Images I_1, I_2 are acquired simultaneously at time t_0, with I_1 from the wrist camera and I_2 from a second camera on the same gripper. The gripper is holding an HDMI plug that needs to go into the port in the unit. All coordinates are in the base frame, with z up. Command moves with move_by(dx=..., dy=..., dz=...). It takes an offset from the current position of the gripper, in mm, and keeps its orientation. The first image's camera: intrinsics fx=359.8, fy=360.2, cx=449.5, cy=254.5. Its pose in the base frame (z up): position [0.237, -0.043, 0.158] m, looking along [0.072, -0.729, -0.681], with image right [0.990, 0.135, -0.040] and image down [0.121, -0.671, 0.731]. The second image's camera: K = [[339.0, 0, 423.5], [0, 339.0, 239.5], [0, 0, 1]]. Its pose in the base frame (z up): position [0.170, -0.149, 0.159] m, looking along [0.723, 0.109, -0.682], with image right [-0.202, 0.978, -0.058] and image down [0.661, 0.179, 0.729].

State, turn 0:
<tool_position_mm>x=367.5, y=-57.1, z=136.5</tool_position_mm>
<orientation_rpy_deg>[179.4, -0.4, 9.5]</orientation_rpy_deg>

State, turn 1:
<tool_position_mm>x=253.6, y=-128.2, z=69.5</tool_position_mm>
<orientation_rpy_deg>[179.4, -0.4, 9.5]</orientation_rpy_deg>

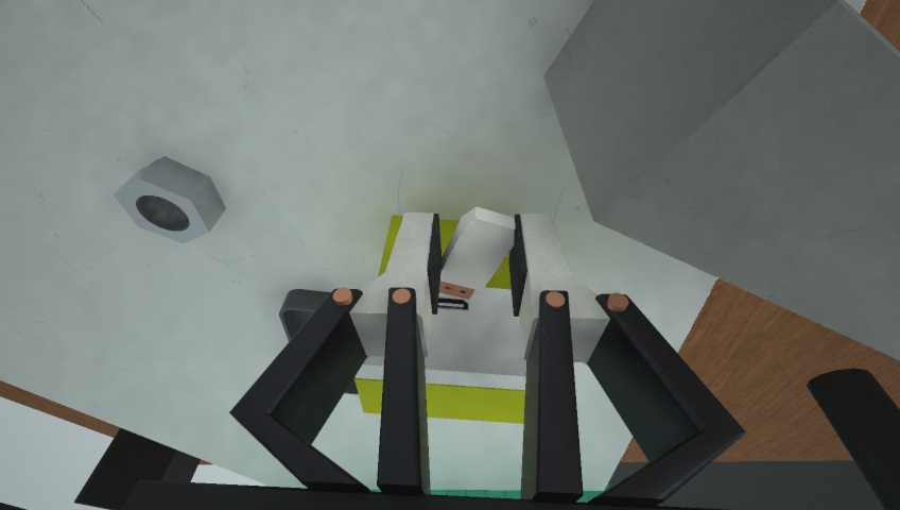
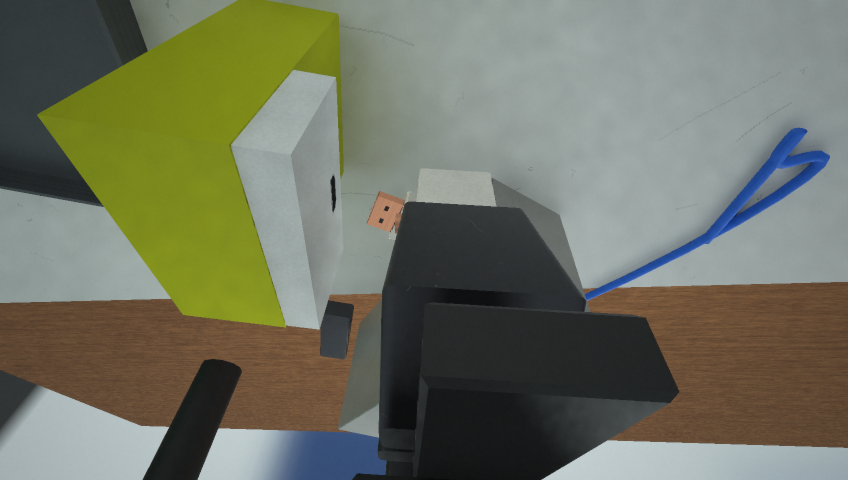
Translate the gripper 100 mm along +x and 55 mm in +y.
move_by(dx=100.0, dy=55.0, dz=0.0)

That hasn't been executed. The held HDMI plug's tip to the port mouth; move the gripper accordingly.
move_by(dx=1.4, dy=-14.4, dz=-4.3)
